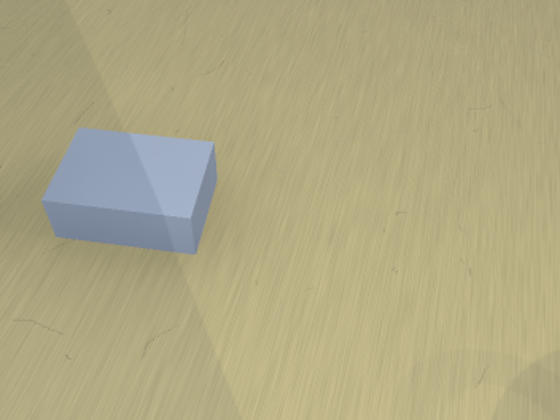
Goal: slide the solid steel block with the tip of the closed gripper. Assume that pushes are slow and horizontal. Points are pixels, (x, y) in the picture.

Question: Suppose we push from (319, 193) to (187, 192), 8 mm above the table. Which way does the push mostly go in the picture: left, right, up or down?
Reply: left

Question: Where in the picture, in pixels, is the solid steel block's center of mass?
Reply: (135, 189)

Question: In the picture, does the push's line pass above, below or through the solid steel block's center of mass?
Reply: Through it

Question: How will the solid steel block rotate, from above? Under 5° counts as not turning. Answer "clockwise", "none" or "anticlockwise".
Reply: none
